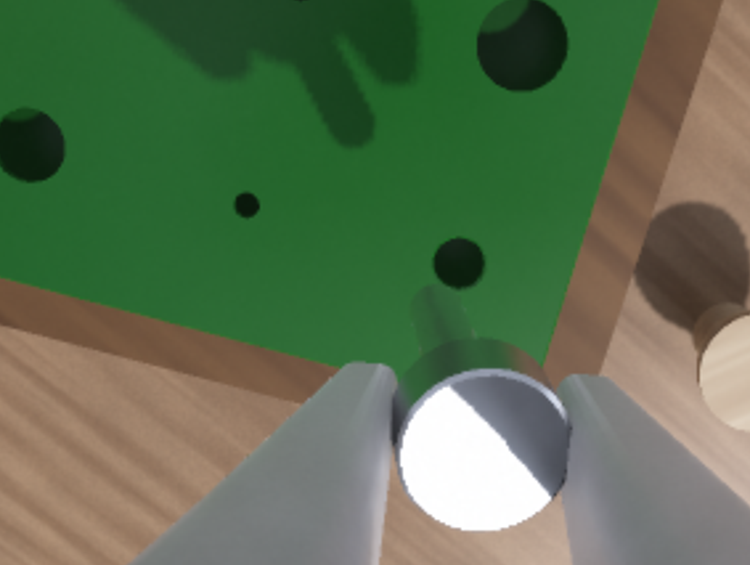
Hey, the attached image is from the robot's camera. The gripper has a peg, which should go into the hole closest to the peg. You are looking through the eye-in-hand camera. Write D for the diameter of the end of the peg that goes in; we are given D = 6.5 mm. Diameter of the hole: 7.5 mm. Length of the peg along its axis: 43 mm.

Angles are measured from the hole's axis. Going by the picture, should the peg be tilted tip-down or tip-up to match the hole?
tip-down
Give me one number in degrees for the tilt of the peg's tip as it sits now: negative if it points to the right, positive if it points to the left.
+5°
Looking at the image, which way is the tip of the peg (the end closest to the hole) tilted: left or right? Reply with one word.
left
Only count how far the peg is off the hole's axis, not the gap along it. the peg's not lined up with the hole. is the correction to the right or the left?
to the right
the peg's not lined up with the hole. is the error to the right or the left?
to the left
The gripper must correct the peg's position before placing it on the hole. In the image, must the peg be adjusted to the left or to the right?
To the right
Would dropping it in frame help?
Yes
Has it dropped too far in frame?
No
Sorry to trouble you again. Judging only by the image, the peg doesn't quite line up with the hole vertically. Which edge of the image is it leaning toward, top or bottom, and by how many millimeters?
Top, 0.7 mm
